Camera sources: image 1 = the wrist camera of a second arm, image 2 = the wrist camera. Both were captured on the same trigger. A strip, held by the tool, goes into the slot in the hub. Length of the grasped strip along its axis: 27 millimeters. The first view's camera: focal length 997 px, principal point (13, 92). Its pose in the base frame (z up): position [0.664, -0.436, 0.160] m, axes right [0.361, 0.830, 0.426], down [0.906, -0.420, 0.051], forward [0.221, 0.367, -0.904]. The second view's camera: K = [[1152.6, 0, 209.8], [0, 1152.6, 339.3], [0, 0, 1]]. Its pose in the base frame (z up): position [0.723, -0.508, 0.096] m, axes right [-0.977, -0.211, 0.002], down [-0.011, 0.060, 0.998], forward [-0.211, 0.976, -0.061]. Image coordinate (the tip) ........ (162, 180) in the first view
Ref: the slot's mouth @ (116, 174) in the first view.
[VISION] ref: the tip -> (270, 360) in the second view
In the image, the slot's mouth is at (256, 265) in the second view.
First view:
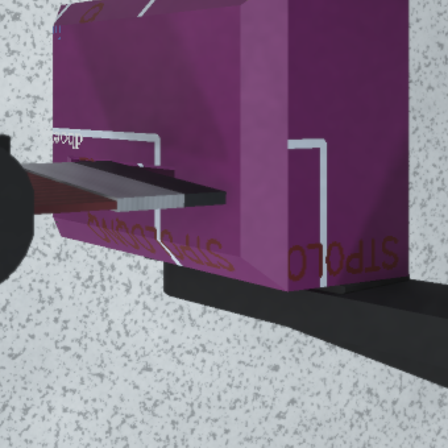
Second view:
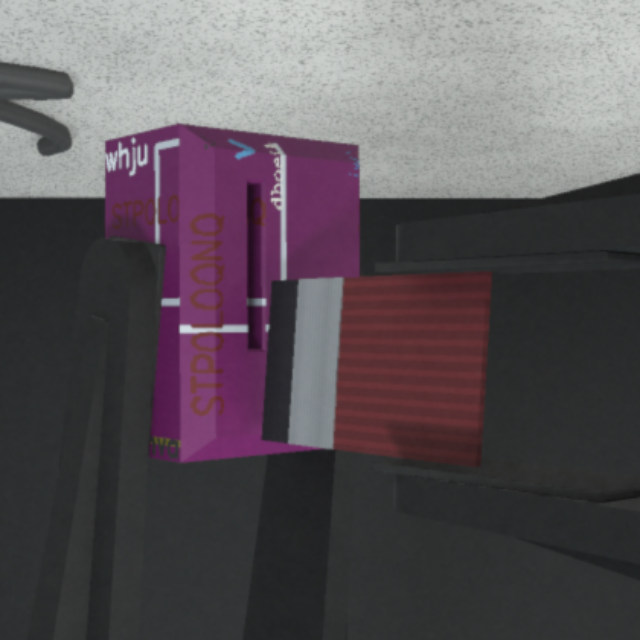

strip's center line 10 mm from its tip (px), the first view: (59, 186)
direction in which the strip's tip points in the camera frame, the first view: [0.88, 0.00, 0.48]
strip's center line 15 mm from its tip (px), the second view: (379, 364)
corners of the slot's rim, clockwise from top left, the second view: (248, 181), (263, 183), (263, 348), (249, 349)
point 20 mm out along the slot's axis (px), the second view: (404, 256)
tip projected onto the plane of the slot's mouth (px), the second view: (258, 360)
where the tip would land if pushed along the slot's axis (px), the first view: (180, 179)
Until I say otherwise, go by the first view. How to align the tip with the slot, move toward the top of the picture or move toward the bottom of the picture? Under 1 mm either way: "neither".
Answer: neither
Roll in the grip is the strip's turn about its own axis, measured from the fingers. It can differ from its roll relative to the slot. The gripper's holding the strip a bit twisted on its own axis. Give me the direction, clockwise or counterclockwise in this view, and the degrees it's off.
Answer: Clockwise, 4°
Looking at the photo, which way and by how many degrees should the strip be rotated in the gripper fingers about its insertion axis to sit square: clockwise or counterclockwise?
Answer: counterclockwise, 4°
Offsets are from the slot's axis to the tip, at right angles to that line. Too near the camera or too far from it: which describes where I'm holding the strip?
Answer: Too near the camera.
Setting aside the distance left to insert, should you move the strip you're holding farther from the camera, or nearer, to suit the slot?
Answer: Farther
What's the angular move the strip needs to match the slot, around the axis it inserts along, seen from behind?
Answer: 5 degrees counterclockwise
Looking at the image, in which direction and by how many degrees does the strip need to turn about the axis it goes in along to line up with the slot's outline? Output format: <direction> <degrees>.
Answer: counterclockwise 5
